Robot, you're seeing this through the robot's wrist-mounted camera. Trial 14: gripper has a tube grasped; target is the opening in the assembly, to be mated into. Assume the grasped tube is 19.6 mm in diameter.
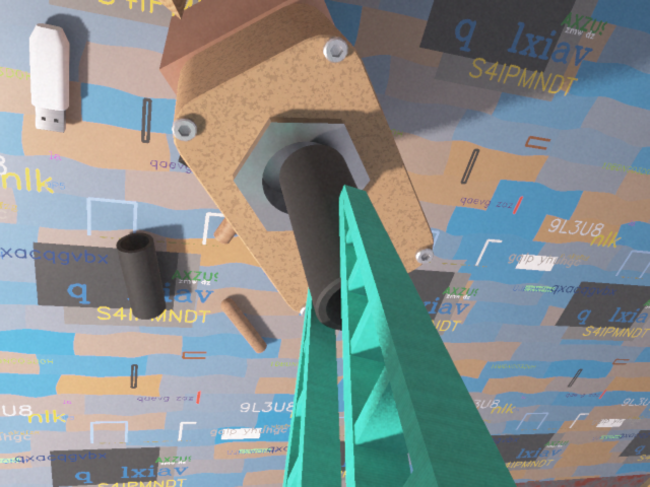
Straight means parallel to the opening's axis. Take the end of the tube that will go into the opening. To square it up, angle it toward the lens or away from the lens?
Away from the lens
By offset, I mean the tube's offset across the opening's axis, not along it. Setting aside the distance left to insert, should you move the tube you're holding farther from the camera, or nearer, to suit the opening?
Farther
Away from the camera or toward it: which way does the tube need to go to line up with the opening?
away
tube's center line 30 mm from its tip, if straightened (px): (335, 232)
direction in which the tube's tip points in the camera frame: [-0.23, -0.66, 0.72]
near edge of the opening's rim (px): (290, 144)
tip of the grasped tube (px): (313, 174)
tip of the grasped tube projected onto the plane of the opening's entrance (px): (311, 170)
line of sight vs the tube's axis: 37°
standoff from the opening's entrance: 2.6 mm
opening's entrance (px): (303, 180)
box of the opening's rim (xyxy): [262, 141, 344, 215]
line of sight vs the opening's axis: 29°
